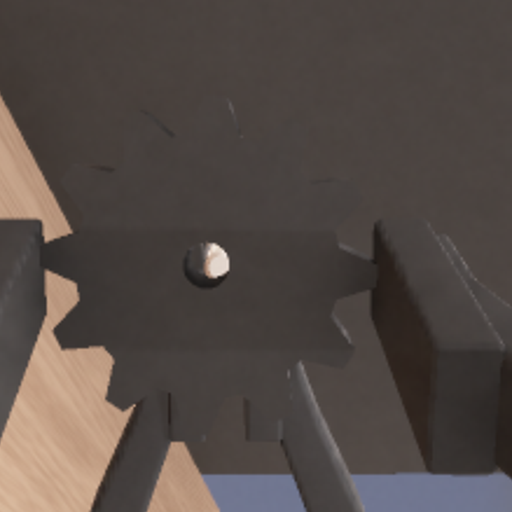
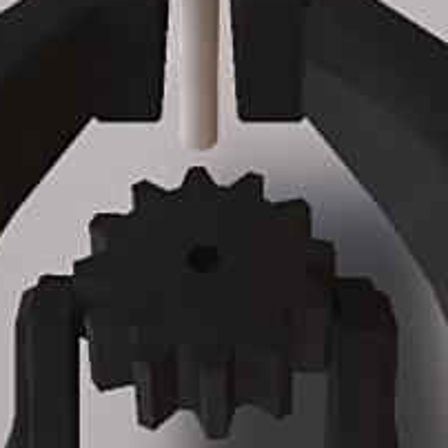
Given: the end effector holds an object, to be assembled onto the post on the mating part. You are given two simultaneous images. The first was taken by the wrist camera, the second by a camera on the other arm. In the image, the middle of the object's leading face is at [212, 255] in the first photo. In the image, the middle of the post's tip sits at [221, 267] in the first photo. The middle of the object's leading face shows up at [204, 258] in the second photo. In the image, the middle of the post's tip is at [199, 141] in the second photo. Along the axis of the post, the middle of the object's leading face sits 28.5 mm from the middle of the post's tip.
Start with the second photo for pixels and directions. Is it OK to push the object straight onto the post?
No. Move the object 0.8 mm left and 3.9 mm closer to the camera. Then guide it straight on.
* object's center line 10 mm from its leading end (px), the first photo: [208, 262]
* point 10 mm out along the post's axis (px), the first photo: [220, 272]
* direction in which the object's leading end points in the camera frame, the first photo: [0.07, 0.00, 1.00]
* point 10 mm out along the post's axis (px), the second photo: [199, 191]
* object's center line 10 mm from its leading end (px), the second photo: [206, 302]
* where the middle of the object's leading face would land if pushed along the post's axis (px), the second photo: [204, 124]
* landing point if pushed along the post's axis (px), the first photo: [215, 244]
